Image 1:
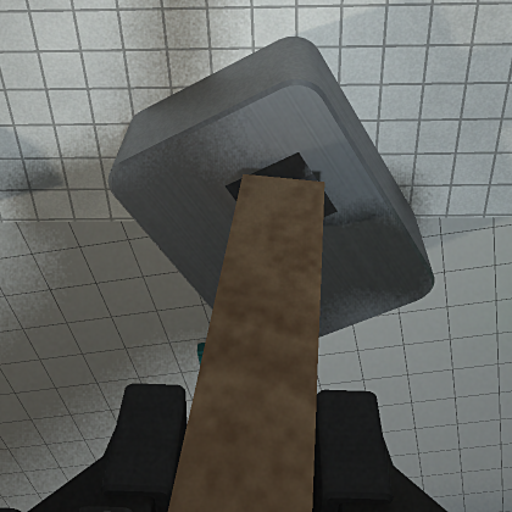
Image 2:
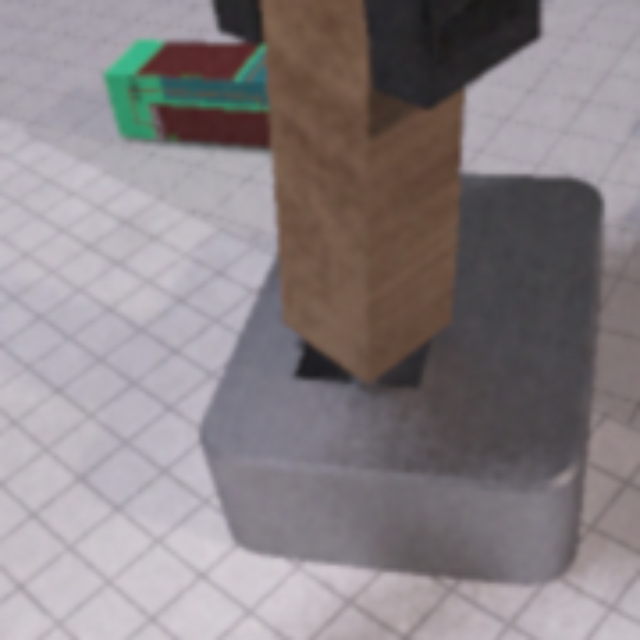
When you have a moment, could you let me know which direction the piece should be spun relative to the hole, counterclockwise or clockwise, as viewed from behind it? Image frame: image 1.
Counterclockwise
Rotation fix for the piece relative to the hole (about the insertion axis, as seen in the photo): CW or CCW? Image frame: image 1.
CCW
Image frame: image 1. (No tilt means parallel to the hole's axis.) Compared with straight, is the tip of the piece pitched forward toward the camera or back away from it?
The tip is pitched forward toward the camera.
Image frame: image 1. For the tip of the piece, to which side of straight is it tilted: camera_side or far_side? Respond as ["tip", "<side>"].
["tip", "camera_side"]
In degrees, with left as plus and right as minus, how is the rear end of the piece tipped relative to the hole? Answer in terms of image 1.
+6°
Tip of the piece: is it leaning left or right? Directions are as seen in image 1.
Right.
